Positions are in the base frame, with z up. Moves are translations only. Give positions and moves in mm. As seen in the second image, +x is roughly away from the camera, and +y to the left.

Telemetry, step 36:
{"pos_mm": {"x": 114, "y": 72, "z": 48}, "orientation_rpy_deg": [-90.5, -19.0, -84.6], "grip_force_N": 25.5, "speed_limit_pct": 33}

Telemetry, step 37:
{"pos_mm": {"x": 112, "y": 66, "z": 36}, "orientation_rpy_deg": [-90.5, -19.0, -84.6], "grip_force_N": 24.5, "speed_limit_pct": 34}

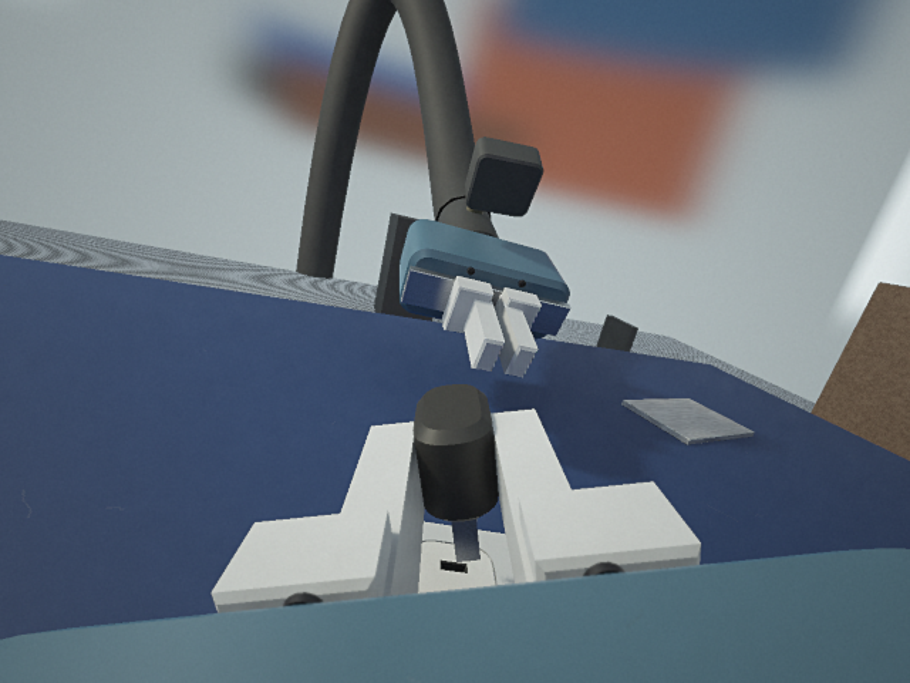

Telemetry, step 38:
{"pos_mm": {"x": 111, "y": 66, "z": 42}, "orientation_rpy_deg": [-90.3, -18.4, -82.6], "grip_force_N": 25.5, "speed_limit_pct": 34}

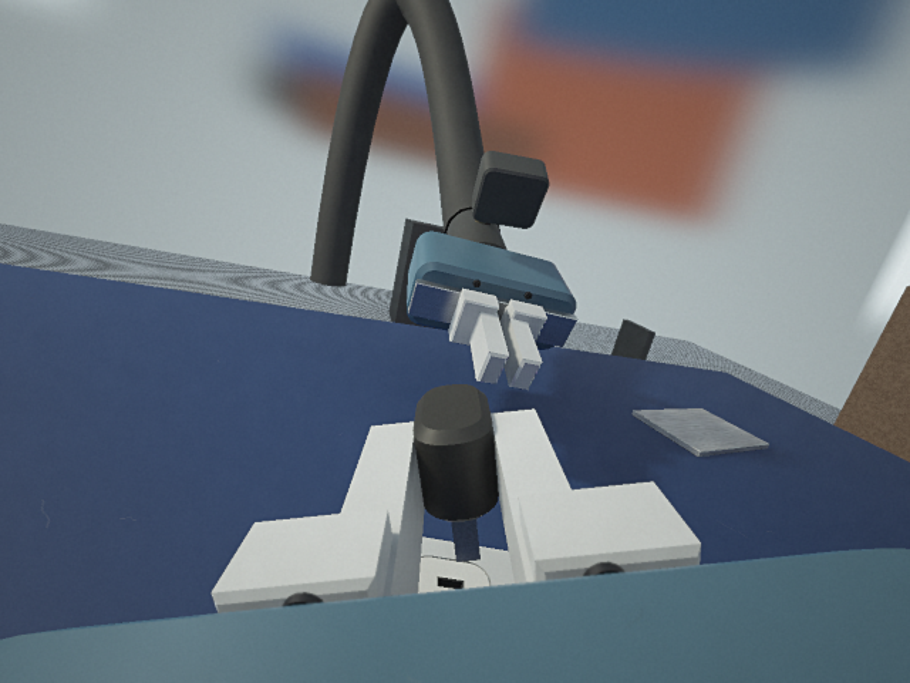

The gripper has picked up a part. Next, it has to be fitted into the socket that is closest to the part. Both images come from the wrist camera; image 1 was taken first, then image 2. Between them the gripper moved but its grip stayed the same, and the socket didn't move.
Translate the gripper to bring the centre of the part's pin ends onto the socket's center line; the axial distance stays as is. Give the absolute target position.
{"x": 111, "y": 66, "z": 42}
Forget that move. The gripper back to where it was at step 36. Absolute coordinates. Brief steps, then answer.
Now at {"x": 111, "y": 66, "z": 42}
Move by {"x": 3, "y": 6, "z": 6}
x: 111 + 3 = 114
y: 66 + 6 = 72
z: 42 + 6 = 48
So: {"x": 114, "y": 72, "z": 48}
